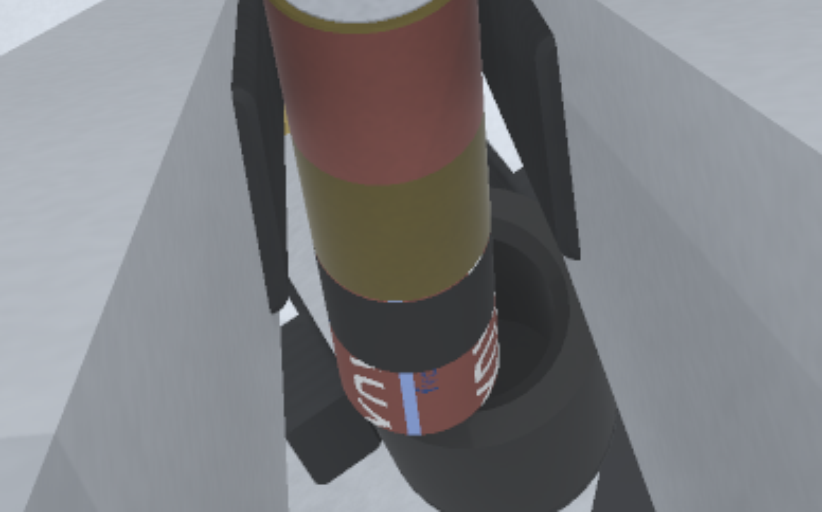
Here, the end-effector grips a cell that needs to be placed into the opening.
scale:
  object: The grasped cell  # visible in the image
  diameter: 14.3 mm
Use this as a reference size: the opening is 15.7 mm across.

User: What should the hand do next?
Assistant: Swing the cell's tail end 8° left and 7° to the near side, pivoting on its tip. Move the cell 5.7 mm right and 3.3 mm to the far side. Then push it straight in.
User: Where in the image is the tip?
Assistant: (419,360)
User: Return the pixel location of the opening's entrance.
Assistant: (467,308)
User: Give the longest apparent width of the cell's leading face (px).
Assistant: 160 px
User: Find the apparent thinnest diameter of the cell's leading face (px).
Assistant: 145 px
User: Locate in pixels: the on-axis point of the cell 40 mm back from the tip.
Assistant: (378,54)
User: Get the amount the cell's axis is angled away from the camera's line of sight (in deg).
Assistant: 31°
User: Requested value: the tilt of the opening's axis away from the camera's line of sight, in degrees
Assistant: 24°
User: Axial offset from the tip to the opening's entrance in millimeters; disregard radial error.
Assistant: 1.4 mm
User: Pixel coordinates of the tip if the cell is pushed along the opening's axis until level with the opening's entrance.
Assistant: (421,366)
